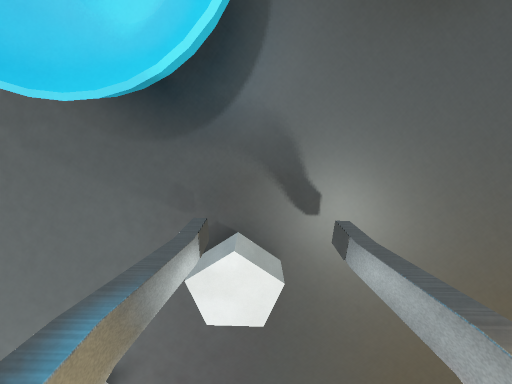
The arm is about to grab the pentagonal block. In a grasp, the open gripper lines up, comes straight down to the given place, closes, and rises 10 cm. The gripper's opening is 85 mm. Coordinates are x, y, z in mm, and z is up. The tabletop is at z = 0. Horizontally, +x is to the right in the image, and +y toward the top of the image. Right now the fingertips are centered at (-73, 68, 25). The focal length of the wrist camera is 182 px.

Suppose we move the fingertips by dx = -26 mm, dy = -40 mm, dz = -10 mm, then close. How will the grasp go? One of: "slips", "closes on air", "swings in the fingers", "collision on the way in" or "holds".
holds
